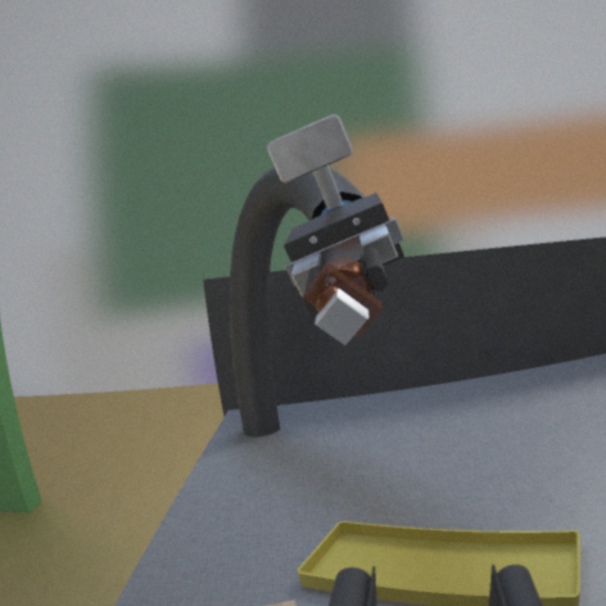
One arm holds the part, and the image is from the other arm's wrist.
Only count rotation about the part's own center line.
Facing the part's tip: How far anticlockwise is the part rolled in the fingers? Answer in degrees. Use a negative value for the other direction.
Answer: 29.1
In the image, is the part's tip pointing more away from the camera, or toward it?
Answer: toward
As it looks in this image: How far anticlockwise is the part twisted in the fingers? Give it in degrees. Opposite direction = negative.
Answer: 29.1
